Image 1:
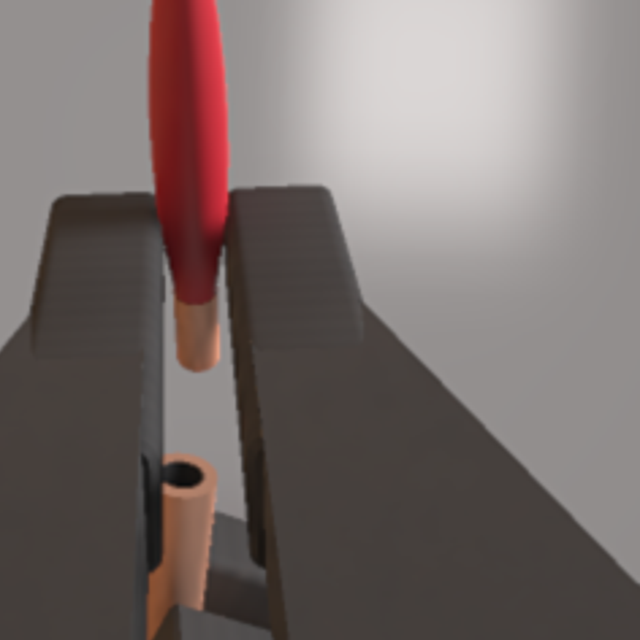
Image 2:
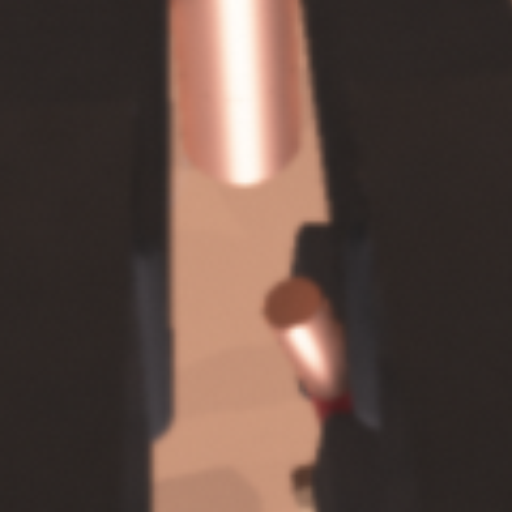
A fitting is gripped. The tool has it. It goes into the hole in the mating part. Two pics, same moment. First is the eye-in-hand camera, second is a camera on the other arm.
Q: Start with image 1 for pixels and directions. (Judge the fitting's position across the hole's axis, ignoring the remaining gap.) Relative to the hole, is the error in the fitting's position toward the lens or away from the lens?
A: Toward the lens

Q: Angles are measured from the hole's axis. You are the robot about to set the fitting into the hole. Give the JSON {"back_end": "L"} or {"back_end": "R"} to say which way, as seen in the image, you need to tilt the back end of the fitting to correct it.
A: {"back_end": "R"}

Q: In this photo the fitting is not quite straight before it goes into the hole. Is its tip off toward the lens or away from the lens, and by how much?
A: Away from the lens, 17°

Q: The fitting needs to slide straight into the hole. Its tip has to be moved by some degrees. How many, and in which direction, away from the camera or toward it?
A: 17 degrees, toward the camera.

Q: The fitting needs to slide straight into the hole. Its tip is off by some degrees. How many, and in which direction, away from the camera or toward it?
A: 17 degrees, away from the camera.
